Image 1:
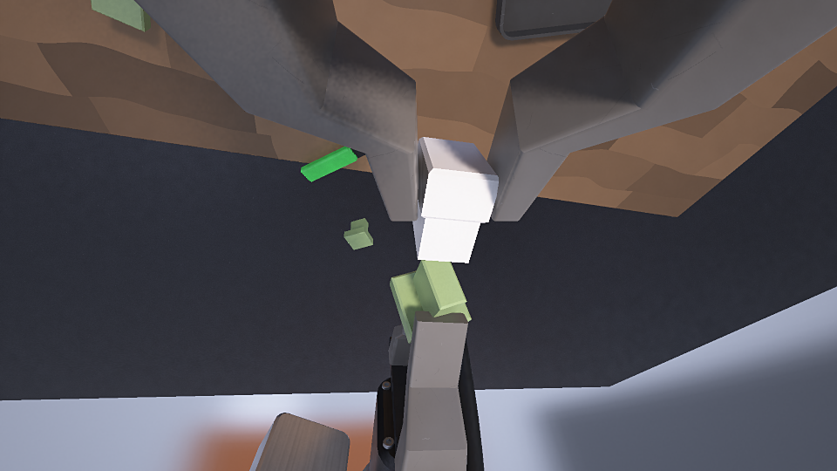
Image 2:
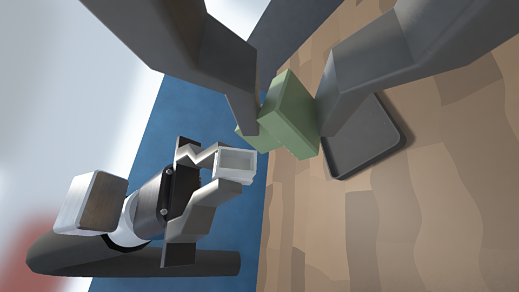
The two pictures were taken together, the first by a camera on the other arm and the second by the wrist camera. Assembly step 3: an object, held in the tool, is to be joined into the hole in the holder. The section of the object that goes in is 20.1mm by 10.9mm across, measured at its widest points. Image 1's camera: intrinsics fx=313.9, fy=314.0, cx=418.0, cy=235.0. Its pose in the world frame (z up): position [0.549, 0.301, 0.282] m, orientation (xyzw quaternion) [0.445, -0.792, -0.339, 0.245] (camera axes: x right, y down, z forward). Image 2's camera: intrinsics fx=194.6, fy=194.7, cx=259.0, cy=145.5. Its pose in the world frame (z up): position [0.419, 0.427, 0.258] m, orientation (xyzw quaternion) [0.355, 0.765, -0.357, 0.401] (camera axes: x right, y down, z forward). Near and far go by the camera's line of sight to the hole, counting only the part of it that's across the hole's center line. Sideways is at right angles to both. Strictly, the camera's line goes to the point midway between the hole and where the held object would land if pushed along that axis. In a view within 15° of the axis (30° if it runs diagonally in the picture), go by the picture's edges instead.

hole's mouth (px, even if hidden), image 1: (437, 237)
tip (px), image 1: (444, 279)
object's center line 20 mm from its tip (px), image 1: (433, 295)
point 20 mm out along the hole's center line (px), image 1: (427, 283)
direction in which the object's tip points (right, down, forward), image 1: [0.16, -0.46, -0.87]
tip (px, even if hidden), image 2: (250, 136)
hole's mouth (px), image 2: (237, 159)
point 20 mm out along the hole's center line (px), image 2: (243, 147)
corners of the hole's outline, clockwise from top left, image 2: (221, 148), (254, 152), (253, 170), (218, 167)
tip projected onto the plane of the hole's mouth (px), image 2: (243, 150)
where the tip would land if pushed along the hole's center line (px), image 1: (456, 233)

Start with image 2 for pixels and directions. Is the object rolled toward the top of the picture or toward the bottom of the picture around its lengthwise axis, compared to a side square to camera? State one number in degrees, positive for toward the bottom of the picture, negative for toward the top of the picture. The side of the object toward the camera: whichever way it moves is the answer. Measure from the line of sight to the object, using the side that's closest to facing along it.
+32

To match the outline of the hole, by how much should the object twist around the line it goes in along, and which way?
Anticlockwise, 19°.

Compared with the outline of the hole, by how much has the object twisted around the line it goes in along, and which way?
Clockwise, 19°.

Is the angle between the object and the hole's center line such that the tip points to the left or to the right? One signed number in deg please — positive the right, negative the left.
-27

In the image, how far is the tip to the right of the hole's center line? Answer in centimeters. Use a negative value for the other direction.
+0.1

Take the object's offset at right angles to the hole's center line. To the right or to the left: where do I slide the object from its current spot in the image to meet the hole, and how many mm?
To the left, 1 mm

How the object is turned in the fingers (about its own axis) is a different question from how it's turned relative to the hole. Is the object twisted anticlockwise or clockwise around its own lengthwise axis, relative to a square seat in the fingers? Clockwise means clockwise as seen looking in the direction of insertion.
clockwise

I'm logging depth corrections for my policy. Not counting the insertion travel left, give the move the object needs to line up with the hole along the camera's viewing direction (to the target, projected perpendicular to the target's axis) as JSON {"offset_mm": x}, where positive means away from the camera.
{"offset_mm": -8}

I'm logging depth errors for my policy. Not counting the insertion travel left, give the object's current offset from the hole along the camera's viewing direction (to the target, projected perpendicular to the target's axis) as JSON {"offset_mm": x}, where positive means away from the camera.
{"offset_mm": 8}

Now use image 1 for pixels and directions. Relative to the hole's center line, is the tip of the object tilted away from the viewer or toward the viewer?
toward

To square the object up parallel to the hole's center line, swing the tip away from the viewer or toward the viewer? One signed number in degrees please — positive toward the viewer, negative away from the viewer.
-28
